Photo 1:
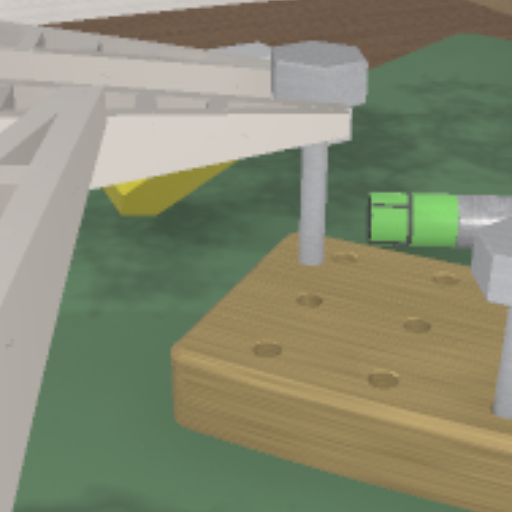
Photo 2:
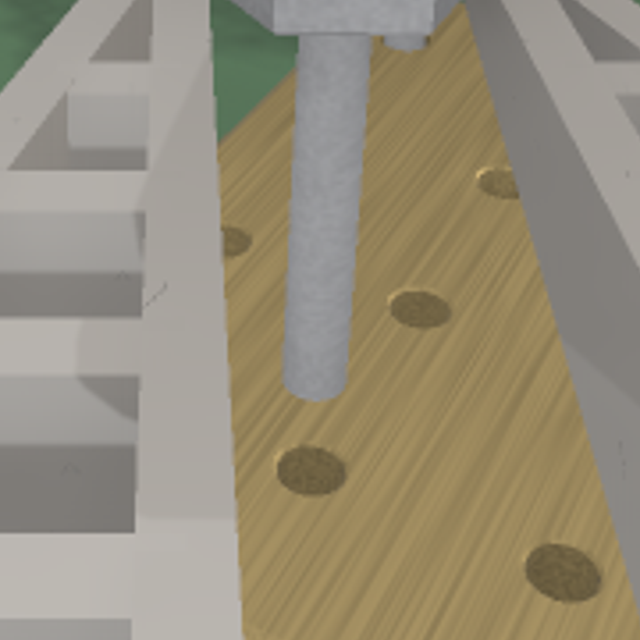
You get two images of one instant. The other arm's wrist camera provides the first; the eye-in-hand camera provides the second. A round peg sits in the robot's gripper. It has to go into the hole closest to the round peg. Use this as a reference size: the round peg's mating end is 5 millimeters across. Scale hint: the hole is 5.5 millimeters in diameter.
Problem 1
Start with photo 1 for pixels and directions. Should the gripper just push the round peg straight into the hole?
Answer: Yes. It's lined up and straight, so push it straight in.
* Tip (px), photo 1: (310, 259)
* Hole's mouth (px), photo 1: (309, 299)
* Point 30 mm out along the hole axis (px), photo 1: (314, 165)
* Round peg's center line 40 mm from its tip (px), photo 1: (318, 70)
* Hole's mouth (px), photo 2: (311, 467)
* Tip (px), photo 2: (313, 378)
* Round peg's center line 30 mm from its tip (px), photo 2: (334, 40)
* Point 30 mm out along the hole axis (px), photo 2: (329, 154)
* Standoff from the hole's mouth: 9 mm
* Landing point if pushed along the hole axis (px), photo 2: (308, 467)
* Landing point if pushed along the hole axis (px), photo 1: (309, 299)
